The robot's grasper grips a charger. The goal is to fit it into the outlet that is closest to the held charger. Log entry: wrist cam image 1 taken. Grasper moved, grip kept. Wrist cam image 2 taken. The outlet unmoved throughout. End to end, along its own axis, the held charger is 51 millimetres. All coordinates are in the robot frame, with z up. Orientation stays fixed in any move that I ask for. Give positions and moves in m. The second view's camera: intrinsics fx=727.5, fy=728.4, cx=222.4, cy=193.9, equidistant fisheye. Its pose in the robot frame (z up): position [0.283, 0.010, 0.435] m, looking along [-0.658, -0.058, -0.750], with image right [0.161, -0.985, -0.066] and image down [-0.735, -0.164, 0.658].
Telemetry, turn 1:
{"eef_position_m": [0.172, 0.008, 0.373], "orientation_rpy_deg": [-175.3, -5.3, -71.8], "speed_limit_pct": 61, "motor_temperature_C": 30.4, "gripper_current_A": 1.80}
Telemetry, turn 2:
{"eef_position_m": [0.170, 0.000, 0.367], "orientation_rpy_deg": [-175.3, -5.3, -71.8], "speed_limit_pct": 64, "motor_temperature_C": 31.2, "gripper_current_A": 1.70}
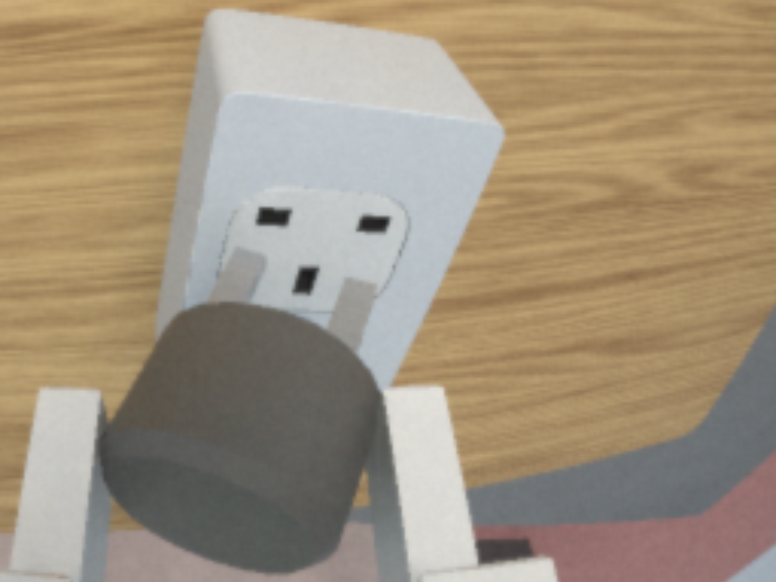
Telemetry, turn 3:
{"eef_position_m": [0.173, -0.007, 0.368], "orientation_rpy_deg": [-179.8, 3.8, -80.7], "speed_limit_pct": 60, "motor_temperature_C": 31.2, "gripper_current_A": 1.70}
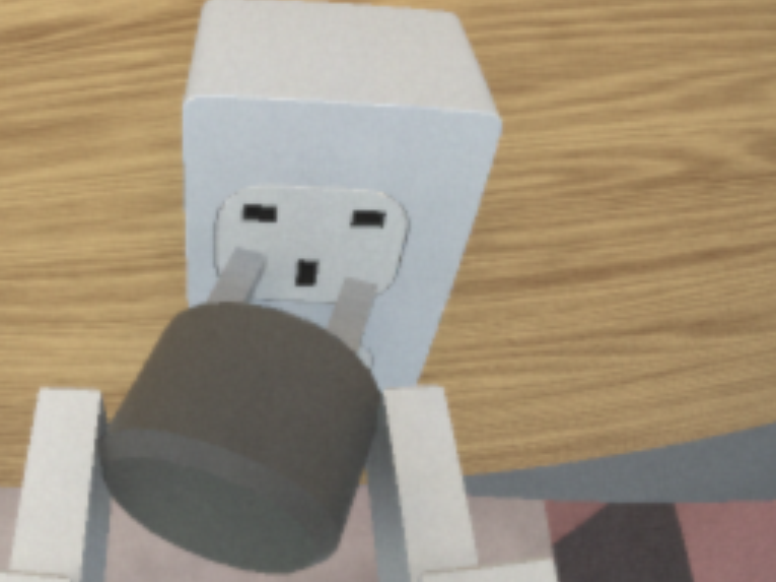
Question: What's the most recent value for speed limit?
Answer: 60%
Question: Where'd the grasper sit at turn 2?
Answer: [0.170, 0.000, 0.367]
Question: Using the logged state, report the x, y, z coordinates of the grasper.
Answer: [0.173, -0.007, 0.368]
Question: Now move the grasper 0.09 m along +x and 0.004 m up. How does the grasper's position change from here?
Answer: [0.090, 0.000, 0.004]
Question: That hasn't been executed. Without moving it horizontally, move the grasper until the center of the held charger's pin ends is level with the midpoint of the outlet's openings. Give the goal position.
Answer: [0.173, -0.007, 0.356]
